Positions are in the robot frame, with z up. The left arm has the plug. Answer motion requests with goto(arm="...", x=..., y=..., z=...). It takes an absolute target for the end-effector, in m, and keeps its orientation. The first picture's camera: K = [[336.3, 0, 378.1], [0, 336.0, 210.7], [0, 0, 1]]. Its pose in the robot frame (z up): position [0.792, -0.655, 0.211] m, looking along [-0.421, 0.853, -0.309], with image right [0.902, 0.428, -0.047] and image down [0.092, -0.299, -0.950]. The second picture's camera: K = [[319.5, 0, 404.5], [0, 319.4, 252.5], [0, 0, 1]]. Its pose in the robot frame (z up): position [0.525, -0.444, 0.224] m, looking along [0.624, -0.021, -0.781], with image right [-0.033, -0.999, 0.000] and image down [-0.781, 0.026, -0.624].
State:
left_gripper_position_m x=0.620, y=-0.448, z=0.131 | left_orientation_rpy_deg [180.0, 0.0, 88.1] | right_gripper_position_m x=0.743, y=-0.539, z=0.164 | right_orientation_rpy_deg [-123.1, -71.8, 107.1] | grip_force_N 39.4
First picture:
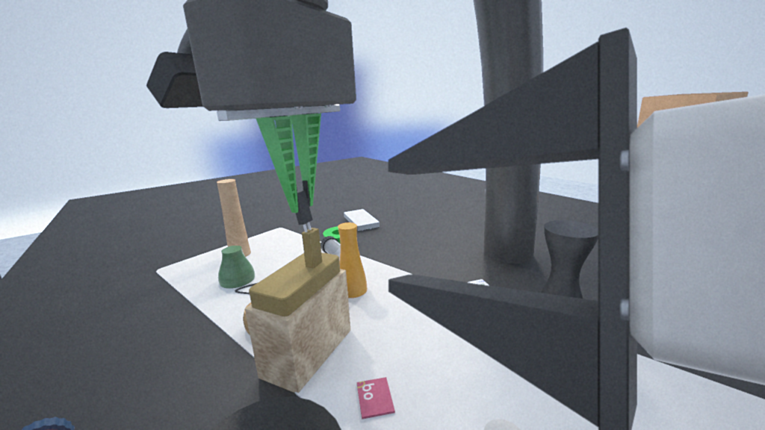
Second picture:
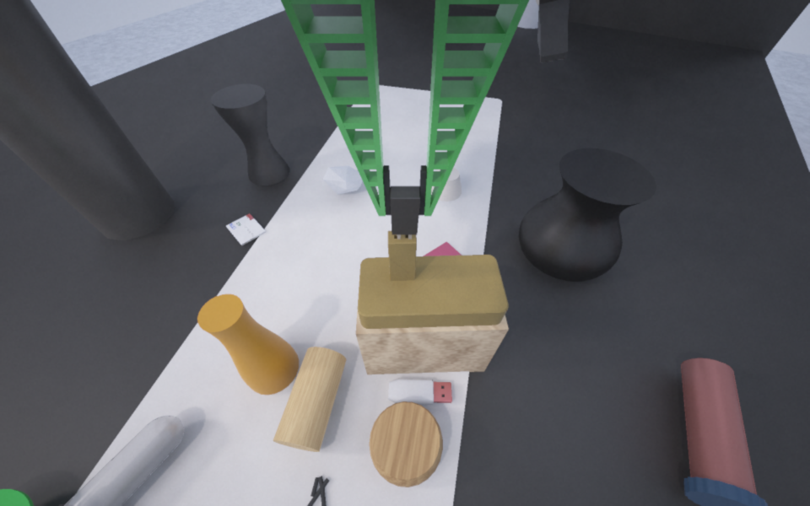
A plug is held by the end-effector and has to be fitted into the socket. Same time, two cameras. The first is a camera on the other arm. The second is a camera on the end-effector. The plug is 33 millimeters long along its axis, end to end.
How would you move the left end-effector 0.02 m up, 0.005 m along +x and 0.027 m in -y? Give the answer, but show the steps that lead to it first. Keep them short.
Now at x=0.620, y=-0.448, z=0.131
Move by x=0.005, y=-0.027, z=0.020
x: 0.620 + 0.005 = 0.625
y: -0.448 - 0.027 = -0.475
z: 0.131 + 0.020 = 0.151
Answer: goto(arm="left", x=0.625, y=-0.475, z=0.151)
